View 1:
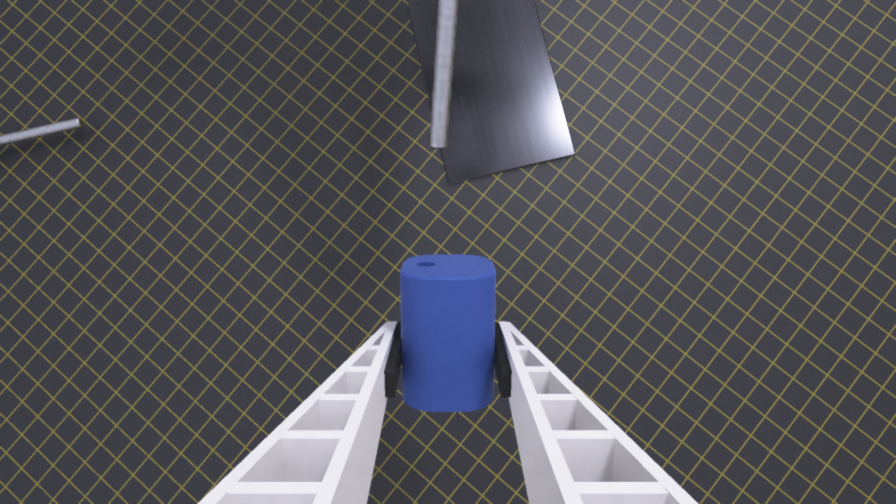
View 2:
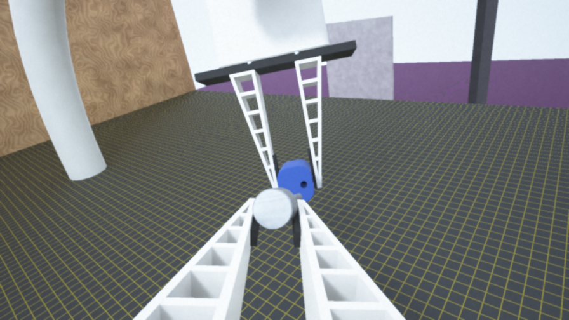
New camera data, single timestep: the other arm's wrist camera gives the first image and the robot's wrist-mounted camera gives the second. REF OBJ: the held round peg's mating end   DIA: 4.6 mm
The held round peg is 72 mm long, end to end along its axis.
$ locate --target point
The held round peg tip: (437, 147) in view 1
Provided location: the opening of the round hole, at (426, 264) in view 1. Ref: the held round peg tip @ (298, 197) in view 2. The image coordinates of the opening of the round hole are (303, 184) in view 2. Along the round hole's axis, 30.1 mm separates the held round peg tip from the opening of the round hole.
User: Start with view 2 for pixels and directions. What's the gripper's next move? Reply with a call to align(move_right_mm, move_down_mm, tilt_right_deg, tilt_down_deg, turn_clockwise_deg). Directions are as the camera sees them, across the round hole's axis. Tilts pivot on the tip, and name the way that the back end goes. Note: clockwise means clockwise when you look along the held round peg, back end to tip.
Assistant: align(3.0, -1.5, 7, 10, 0)
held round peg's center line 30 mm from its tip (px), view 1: (447, 16)
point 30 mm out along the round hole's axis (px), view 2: (303, 194)
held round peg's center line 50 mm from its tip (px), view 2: (283, 204)
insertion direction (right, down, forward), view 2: [0.07, -0.13, 0.99]
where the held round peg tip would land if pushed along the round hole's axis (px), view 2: (299, 186)
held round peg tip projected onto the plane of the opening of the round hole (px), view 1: (438, 263)
